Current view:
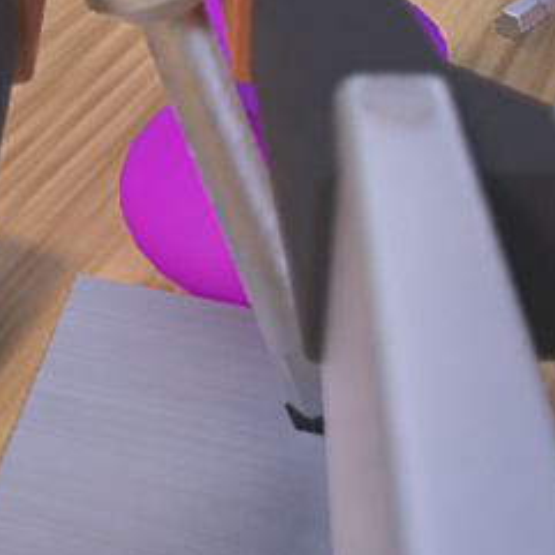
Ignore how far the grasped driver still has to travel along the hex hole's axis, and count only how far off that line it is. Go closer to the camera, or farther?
Farther.

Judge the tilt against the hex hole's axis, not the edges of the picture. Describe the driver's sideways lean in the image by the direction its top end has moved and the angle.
Left, 24°

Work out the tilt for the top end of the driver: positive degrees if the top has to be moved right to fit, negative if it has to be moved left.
+24°

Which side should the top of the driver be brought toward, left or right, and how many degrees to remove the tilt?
Right, 24°

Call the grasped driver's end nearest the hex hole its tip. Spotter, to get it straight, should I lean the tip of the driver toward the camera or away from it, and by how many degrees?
Away from the camera, 2°

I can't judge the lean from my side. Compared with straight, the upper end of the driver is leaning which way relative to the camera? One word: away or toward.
away

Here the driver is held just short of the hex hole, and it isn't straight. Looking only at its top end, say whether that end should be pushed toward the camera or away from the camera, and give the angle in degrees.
Toward the camera, 2°

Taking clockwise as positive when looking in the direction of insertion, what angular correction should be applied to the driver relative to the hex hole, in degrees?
14°

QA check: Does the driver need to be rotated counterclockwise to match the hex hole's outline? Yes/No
No
